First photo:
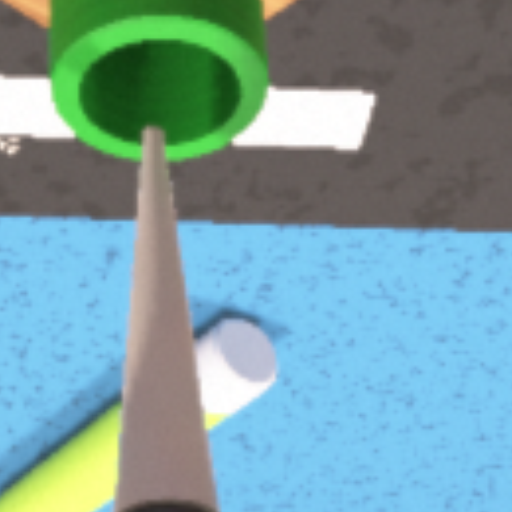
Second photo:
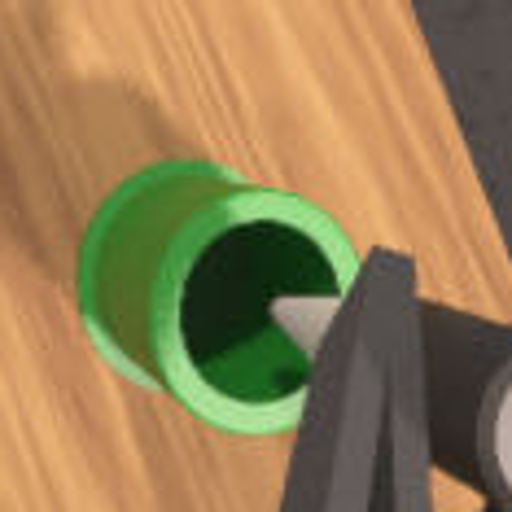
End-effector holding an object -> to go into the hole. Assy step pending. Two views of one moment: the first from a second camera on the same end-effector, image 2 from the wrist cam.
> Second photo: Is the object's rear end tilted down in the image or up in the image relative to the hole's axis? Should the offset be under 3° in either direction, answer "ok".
ok

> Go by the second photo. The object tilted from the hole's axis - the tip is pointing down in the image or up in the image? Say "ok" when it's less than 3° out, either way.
ok

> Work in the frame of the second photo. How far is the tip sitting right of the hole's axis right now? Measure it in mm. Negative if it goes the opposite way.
1.2

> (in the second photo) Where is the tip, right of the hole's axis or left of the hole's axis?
right

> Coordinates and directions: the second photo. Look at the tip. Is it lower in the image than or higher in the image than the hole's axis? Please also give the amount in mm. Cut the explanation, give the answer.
0.5 mm higher
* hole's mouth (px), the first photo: (160, 95)
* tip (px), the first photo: (153, 133)
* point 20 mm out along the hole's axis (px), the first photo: (165, 241)
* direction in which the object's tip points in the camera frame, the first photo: [-0.05, -0.90, 0.44]
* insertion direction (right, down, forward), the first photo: [-0.05, -0.90, 0.44]
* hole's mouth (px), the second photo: (261, 310)
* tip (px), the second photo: (281, 309)
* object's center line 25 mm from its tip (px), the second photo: (338, 335)
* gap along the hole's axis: 4.7 mm
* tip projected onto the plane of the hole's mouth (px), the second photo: (271, 305)
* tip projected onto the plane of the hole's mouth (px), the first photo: (152, 100)

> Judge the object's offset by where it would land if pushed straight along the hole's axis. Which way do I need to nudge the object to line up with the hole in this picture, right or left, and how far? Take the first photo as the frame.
Right, 0.9 mm

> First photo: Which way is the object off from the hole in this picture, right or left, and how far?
Left, 0.9 mm
